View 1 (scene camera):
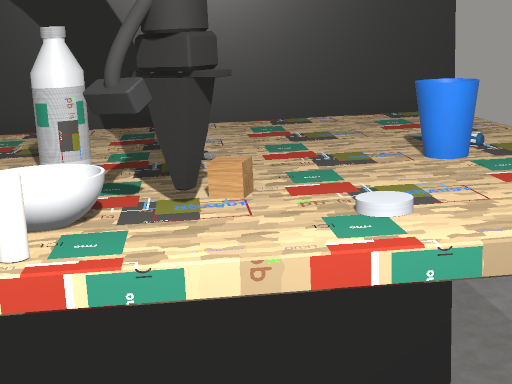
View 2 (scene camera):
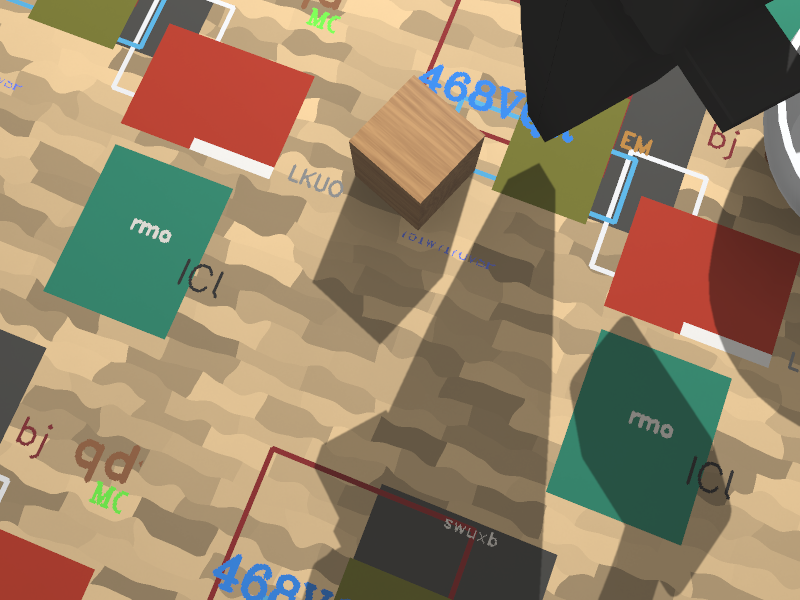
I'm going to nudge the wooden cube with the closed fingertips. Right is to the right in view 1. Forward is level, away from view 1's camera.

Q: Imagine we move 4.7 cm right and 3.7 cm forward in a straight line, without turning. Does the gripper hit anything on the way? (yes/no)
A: yes
